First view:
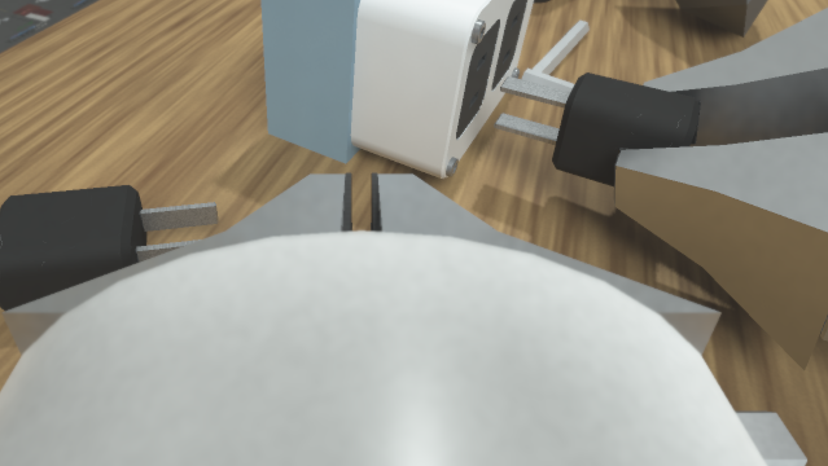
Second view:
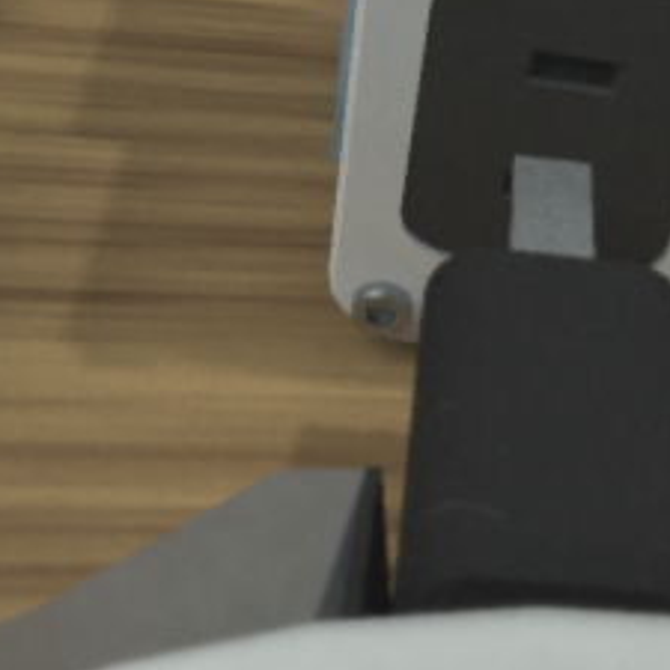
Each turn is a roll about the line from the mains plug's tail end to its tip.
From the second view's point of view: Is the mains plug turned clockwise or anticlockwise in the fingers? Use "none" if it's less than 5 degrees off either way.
clockwise

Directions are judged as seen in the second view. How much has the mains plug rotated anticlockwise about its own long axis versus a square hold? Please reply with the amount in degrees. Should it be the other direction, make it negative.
-8

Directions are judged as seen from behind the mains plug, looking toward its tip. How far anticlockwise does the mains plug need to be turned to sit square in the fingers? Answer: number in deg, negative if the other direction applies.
8
